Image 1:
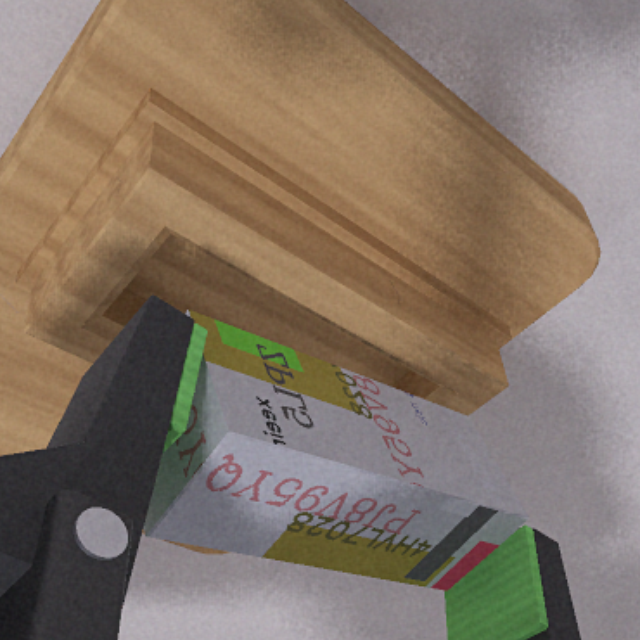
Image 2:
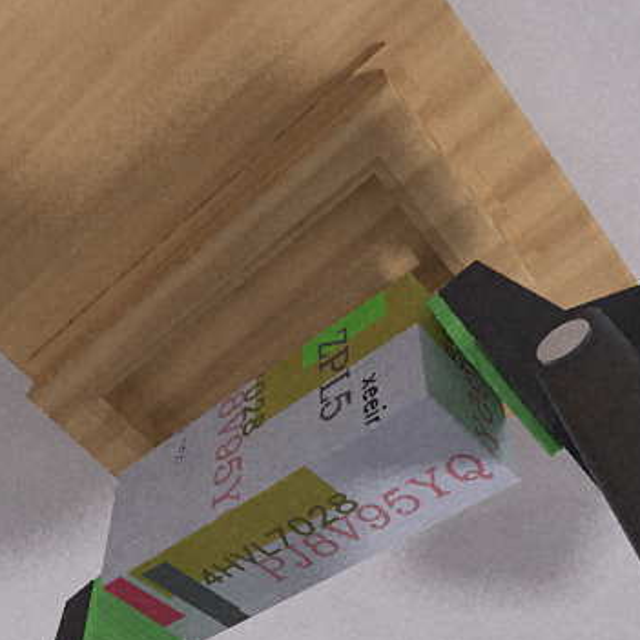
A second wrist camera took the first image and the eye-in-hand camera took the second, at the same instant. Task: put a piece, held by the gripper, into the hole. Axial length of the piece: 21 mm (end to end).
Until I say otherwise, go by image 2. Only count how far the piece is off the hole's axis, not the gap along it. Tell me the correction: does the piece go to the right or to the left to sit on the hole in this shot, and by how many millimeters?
To the left, 4 millimeters
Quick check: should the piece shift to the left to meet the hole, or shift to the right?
It should shift to the left.
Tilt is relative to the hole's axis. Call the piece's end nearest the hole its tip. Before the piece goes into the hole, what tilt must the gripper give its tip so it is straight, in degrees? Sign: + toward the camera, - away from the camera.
-14°
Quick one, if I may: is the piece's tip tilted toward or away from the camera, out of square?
Toward
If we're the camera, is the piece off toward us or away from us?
away from us
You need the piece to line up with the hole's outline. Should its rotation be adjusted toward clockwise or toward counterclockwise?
It should be adjusted toward clockwise.
